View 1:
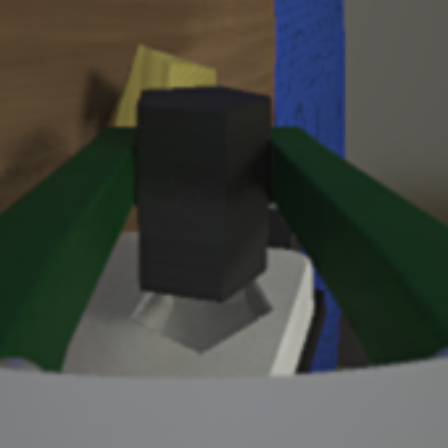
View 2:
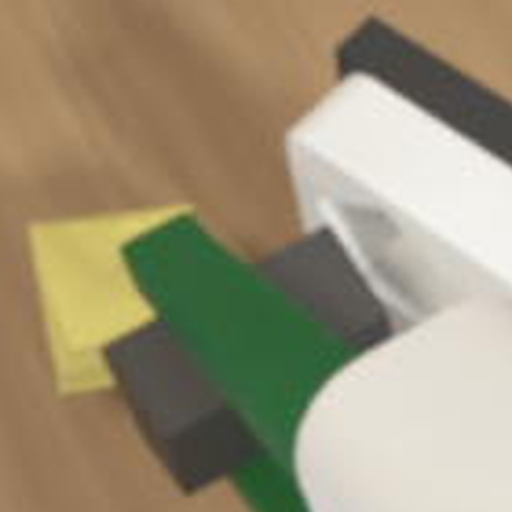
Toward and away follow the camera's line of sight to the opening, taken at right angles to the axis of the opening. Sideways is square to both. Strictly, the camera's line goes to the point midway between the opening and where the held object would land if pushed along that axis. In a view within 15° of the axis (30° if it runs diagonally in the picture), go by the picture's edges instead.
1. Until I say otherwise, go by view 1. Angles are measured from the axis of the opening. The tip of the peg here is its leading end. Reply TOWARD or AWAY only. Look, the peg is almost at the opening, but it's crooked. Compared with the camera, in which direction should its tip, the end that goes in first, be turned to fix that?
AWAY

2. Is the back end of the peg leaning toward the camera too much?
No

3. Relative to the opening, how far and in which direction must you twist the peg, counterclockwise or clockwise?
Twist it 22° clockwise.

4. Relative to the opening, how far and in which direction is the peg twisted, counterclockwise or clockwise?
It's twisted 22° counterclockwise.

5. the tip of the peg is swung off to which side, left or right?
left
